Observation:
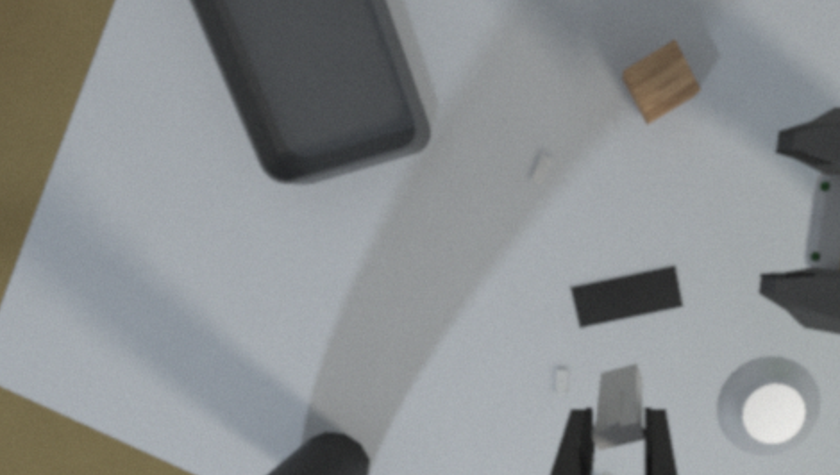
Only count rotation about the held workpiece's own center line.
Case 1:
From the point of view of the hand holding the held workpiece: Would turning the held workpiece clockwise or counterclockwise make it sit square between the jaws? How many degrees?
18 degrees clockwise
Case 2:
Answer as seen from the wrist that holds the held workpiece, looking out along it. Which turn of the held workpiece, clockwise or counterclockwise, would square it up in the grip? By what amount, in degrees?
18 degrees clockwise
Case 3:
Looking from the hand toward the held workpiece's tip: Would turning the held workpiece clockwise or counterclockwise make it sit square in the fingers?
Clockwise
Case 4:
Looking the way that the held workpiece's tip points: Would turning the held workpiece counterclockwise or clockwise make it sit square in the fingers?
Clockwise
